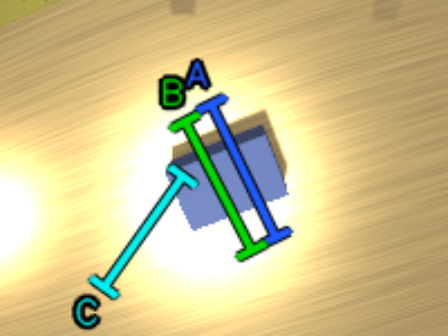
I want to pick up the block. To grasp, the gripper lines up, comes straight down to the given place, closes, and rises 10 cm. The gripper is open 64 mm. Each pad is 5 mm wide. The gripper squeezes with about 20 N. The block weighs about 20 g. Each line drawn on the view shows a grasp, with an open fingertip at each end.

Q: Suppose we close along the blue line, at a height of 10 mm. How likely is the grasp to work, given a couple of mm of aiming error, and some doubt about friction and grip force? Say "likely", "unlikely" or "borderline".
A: likely
